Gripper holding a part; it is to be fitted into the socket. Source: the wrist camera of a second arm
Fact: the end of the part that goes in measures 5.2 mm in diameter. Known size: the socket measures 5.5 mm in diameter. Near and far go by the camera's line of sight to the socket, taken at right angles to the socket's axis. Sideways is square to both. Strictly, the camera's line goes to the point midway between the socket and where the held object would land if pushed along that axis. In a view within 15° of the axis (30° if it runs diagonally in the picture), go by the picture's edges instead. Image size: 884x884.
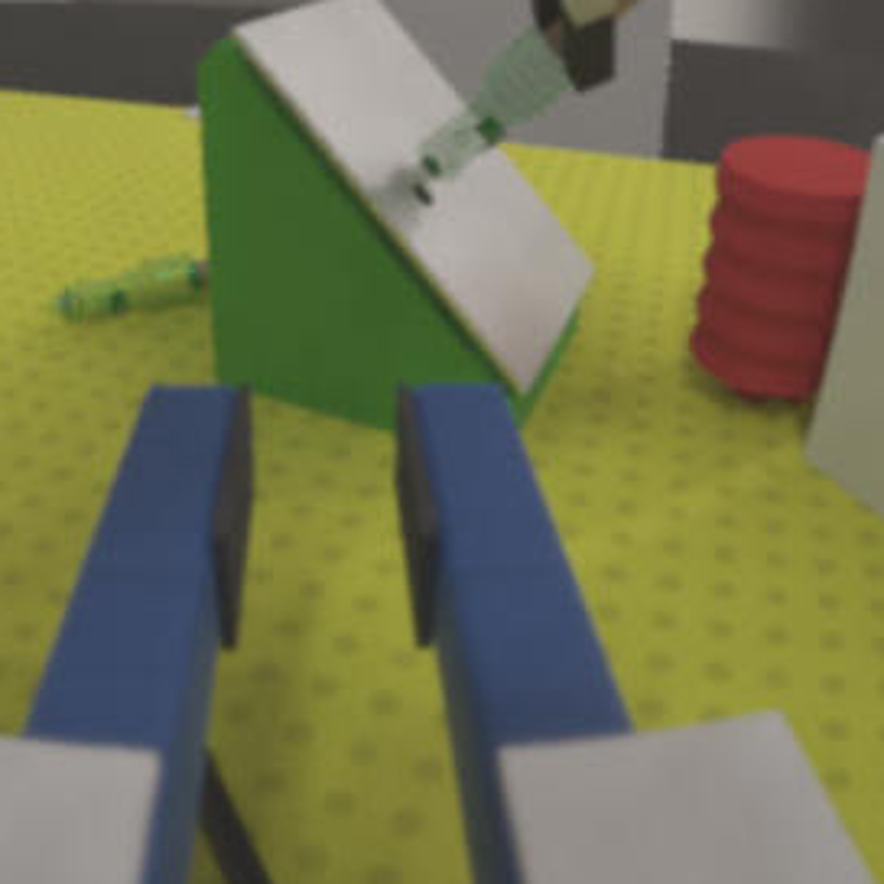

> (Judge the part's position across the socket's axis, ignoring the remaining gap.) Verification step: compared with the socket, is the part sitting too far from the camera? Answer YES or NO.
YES
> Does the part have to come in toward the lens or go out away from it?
in
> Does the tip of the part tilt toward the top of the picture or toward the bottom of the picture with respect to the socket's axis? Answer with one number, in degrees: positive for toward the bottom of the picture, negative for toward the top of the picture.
3.3
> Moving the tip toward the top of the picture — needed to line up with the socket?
No
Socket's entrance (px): (423, 194)
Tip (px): (420, 177)
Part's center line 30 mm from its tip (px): (526, 78)
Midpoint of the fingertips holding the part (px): (573, 48)
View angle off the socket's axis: 60.7 degrees
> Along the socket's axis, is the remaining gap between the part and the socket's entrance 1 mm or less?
Yes
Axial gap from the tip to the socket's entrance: 0.6 mm
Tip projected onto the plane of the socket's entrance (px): (418, 178)
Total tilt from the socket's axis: 4.0 degrees
